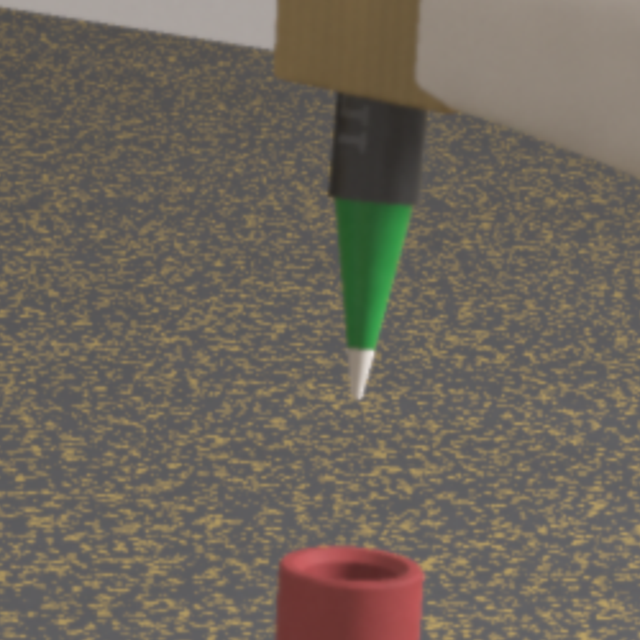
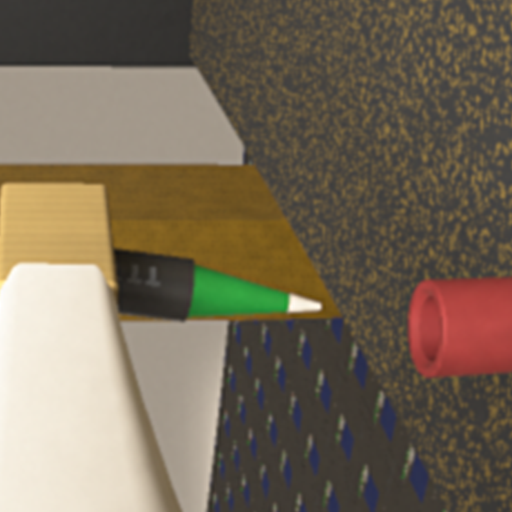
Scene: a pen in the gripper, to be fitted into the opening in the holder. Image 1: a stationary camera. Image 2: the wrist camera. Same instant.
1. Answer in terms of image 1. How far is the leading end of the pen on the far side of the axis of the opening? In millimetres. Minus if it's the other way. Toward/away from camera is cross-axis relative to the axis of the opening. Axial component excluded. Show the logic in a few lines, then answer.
Image 1: leading end at (356, 398), opening at (351, 565)
Image 2: leading end at (319, 306), opening at (424, 328)
Let g be the gap along the axis, d the offset away from image 1's camera, and s the offset to the right in image 1
s ≈ -0.6 mm
In image 1 it looks 18.3 mm out along the axis: 0.96 g + 0.27 d = 18.3
In image 2 it looks -4.1 mm across the axis (down is positive): -1.0 d = -4.1
Solving: g = 17.9 mm, d = 4.1 mm
Final answer: 4.1
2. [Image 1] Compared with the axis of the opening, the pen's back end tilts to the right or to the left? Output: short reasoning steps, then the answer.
Leading end at (356, 398)
30 mm back along its center line: (380, 121)
If it were straight, that would be at (372, 124)
The difference has a component of 7.7 px to the right
At about 9.32 px/mm, that's 7.7 / 9.32 = 0.8 mm
Its back end leans asin(0.8 / 30) = 2° that way, so its leading end points to the left
Final answer: Right
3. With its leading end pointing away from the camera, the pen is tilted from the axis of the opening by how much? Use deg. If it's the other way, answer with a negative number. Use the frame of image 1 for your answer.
-8
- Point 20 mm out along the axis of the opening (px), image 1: (362, 387)
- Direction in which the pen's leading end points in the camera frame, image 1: [-0.10, 0.98, 0.18]
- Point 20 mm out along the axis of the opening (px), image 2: (307, 333)
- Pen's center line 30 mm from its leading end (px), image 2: (133, 283)
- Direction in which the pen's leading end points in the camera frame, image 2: [0.99, 0.14, 0.02]
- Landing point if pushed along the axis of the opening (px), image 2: (423, 303)
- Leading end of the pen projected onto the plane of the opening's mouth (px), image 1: (346, 554)
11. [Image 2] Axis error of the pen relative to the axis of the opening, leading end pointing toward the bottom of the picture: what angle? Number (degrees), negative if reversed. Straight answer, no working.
8
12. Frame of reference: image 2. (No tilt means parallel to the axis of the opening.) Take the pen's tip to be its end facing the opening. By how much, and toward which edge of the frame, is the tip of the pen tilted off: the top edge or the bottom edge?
8° toward the bottom edge
